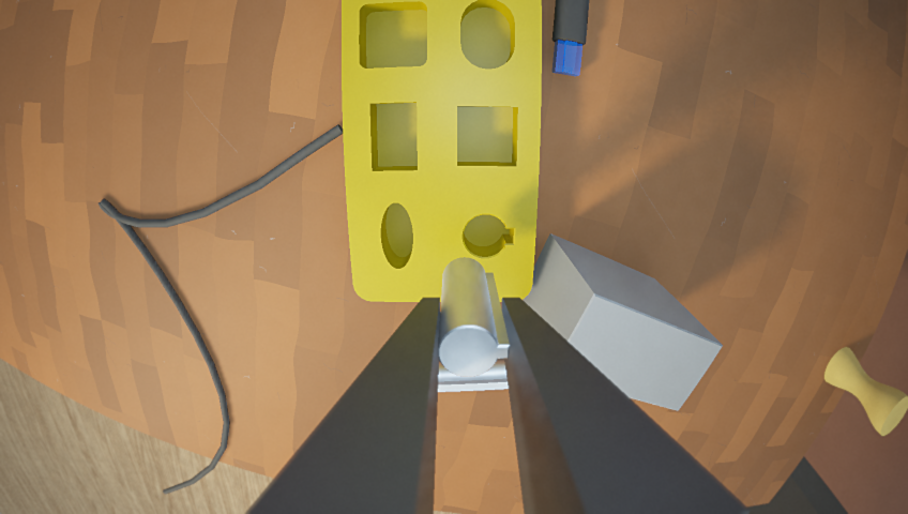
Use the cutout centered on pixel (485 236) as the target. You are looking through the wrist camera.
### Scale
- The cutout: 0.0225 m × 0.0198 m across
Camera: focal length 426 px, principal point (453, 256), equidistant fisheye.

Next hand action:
Move the held peg 11 mm to the right and 8 mm toward the viewer. Then push it straight in.

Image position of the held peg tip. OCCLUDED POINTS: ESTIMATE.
(464, 277)

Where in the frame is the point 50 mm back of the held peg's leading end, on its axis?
(468, 341)

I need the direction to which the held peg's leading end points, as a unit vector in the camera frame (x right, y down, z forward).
[0.00, -0.33, 0.94]

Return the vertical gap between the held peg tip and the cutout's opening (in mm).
23 mm

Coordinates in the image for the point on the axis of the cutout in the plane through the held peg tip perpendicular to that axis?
(489, 253)

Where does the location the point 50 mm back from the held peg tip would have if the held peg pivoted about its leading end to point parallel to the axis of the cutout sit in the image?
(468, 341)

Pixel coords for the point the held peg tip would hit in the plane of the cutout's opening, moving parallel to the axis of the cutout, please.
(463, 257)
